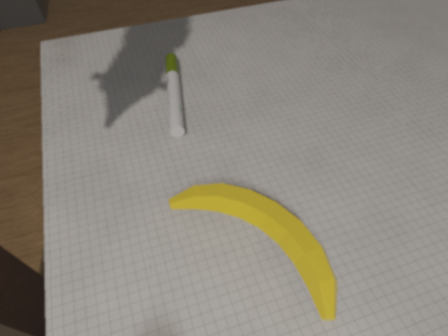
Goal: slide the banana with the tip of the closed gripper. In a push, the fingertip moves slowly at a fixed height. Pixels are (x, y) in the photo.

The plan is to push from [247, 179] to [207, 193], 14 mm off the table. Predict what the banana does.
It slides, and turns counterclockwise by about 15° (seen from above).

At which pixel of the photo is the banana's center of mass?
[262, 224]
